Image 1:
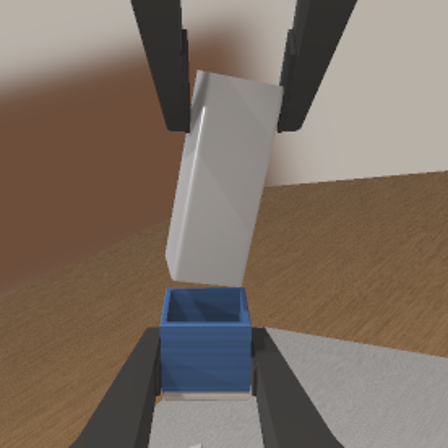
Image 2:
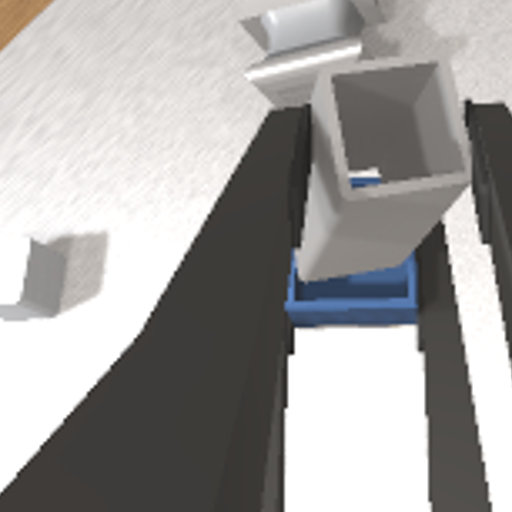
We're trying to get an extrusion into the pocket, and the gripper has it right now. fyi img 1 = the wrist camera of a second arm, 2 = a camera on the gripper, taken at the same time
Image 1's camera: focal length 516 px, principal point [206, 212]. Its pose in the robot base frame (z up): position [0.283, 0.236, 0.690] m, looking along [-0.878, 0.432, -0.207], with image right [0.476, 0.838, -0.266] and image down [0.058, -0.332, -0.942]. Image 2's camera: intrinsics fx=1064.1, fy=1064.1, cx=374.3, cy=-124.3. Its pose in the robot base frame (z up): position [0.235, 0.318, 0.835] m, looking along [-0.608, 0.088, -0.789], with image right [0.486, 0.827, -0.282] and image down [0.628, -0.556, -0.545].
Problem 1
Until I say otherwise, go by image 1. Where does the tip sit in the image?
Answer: [201, 269]
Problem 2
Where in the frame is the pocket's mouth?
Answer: [205, 304]
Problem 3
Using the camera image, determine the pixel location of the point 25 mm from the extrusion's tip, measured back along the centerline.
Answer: [217, 187]
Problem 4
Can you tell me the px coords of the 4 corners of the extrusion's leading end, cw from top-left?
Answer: [164, 253], [227, 260], [242, 287], [172, 280]
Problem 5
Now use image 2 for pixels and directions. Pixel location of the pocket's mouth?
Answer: [351, 240]
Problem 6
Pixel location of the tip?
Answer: [343, 219]
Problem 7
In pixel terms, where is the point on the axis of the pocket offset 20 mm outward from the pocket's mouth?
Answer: [347, 214]
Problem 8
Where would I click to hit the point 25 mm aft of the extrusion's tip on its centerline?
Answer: [364, 181]
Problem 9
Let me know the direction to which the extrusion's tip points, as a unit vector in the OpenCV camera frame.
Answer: [-0.17, 0.52, 0.84]
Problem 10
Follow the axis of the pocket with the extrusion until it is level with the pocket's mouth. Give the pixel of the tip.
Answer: [345, 232]
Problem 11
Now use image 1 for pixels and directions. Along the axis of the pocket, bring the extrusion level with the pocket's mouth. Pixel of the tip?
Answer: [201, 302]
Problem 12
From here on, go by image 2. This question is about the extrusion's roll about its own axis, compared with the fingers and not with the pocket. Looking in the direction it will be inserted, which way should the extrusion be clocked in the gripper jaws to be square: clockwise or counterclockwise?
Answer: Clockwise
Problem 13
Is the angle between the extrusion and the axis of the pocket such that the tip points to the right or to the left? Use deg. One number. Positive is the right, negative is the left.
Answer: -11
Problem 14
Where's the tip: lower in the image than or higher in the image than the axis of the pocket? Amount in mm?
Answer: 1.6 mm higher
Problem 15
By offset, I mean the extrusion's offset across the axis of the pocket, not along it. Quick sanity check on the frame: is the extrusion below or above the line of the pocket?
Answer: Above
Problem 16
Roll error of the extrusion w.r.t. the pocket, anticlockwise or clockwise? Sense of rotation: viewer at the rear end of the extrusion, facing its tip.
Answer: anticlockwise
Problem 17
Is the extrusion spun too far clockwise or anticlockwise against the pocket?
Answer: anticlockwise
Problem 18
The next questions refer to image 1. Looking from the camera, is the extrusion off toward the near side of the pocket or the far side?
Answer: Far side
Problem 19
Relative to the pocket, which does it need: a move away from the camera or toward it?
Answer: toward
